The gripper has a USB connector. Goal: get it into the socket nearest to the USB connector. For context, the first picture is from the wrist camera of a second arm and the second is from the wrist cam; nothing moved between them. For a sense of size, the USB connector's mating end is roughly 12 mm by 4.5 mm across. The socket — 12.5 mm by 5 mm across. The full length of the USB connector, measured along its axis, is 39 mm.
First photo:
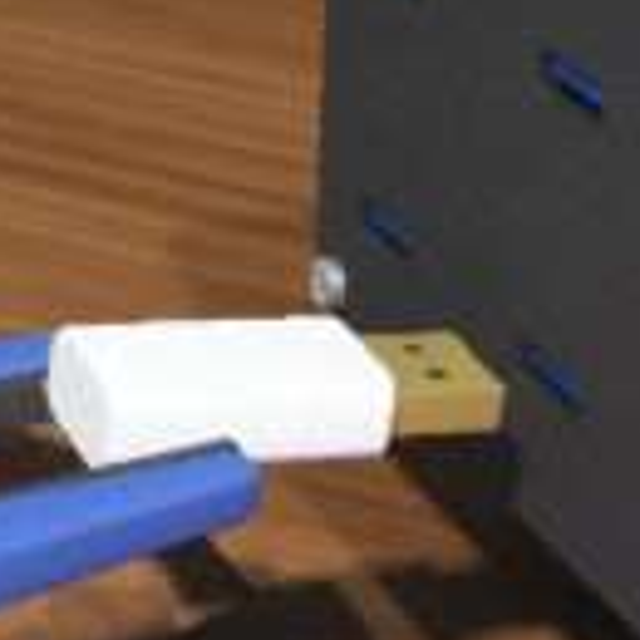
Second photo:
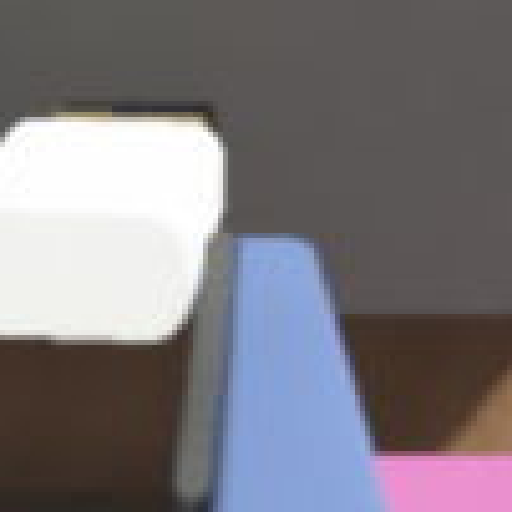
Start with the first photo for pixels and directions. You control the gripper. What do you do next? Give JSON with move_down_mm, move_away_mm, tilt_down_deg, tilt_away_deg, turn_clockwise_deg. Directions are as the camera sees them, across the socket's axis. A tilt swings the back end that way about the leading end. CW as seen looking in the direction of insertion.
{"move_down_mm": 1.5, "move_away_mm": 1.0, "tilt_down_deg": 6, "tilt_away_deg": 3, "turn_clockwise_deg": -1}
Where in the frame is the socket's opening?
(547, 384)
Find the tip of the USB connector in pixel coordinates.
(475, 380)
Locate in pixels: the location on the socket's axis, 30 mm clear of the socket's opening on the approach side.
(253, 435)
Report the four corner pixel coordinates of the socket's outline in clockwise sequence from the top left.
(519, 333), (581, 388), (577, 436), (516, 380)
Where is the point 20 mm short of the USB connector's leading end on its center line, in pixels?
(277, 390)
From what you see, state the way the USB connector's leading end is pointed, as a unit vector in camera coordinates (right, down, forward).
[0.87, -0.02, 0.50]
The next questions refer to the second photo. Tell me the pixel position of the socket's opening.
(138, 133)
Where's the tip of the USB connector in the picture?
(130, 143)
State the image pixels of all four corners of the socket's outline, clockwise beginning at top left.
(62, 104), (214, 104), (215, 162), (64, 161)
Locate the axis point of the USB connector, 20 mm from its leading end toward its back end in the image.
(98, 202)
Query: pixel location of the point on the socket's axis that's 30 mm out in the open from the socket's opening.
(100, 269)
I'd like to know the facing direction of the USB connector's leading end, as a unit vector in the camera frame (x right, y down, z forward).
[0.07, -0.10, 0.99]
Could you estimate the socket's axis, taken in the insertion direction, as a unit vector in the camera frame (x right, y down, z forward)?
[0.05, -0.22, 0.97]
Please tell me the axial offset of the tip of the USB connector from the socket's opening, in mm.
8
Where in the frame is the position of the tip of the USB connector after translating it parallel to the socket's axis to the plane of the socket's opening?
(139, 112)
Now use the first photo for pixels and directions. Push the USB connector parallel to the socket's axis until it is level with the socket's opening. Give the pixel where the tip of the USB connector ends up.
(549, 367)
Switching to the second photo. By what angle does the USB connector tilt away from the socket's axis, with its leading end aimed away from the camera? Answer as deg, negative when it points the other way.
6
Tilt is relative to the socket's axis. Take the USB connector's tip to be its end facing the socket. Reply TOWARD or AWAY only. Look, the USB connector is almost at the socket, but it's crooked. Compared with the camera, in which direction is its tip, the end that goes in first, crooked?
AWAY
